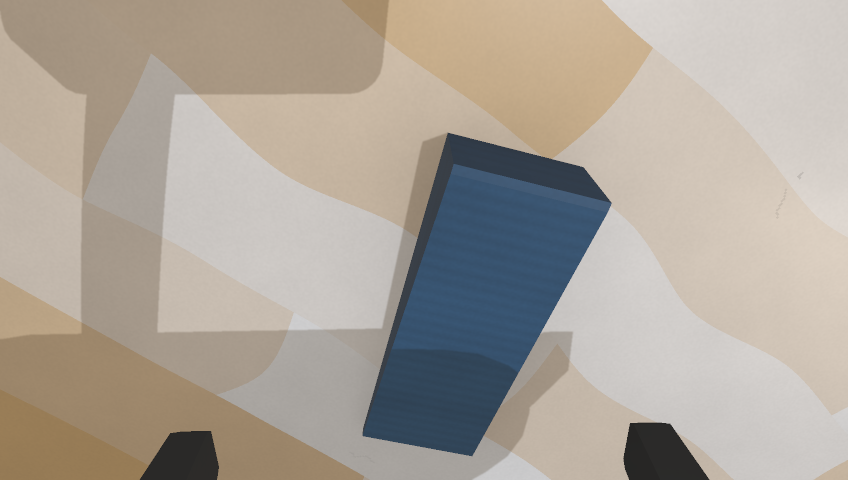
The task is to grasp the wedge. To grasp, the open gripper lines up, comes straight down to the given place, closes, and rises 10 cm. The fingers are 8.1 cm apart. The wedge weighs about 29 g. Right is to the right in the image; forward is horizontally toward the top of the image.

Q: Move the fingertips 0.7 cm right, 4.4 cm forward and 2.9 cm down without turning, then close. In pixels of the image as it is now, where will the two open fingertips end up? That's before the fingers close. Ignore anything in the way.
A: (258, 183) and (646, 178)

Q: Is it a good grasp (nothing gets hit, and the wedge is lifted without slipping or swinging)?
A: Yes.

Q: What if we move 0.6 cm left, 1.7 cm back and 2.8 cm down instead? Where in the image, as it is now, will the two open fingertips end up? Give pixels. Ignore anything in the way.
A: (235, 415) and (557, 409)
